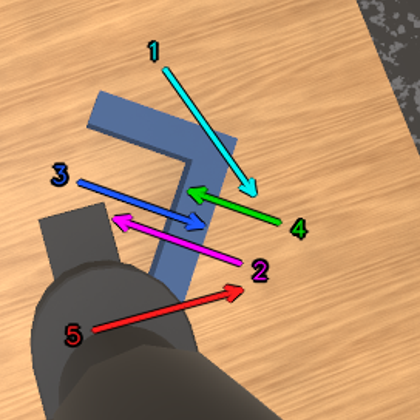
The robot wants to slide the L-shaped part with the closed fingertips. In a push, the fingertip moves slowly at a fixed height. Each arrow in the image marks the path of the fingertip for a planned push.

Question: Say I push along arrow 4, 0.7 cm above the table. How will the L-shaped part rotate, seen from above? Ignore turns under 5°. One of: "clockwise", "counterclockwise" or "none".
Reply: none
